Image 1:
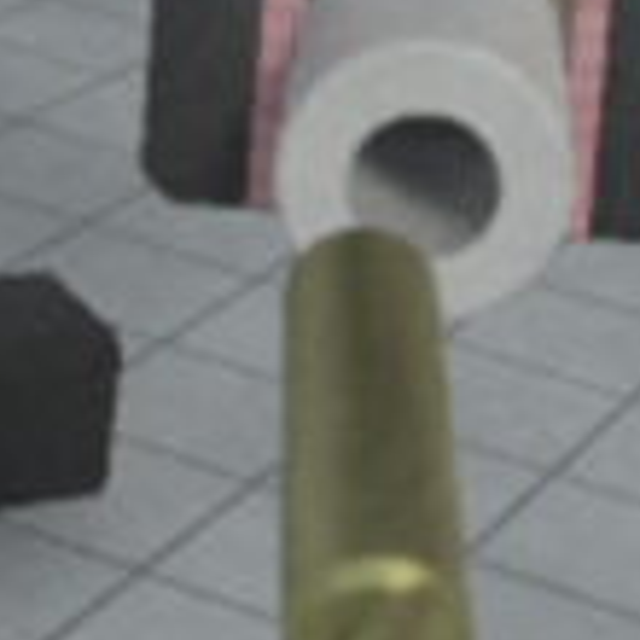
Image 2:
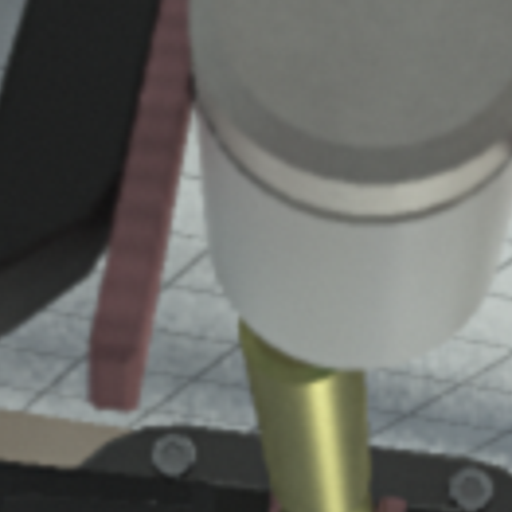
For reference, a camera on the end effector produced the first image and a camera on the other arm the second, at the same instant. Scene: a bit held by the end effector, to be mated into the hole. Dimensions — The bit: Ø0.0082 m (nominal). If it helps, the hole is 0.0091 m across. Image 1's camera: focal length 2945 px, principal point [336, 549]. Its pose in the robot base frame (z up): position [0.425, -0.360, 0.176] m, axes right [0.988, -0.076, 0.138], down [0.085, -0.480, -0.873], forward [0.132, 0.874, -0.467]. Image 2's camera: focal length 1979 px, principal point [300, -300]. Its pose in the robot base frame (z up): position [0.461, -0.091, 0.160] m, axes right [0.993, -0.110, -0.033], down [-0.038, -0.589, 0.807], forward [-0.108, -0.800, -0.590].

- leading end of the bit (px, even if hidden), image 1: [361, 292]
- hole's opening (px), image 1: [423, 187]
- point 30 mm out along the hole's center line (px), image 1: [413, 407]
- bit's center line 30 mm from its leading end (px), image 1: [372, 568]
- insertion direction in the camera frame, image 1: [0.04, -0.47, 0.88]
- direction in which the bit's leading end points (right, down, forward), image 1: [-0.01, -0.48, 0.88]
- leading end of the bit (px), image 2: [299, 317]
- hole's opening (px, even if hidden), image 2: [354, 222]
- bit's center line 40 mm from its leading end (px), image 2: [321, 481]
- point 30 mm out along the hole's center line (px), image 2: [340, 383]
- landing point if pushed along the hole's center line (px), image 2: [302, 220]
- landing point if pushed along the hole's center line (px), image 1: [371, 180]
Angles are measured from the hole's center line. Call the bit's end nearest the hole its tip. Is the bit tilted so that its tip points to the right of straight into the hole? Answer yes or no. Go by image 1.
no
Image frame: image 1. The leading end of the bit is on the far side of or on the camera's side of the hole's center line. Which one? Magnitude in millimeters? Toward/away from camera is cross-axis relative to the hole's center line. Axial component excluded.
camera's side, 0.2 mm
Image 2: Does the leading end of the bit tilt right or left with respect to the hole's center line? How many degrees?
left, 3°
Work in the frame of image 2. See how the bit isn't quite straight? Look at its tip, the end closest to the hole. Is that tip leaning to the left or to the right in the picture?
Left
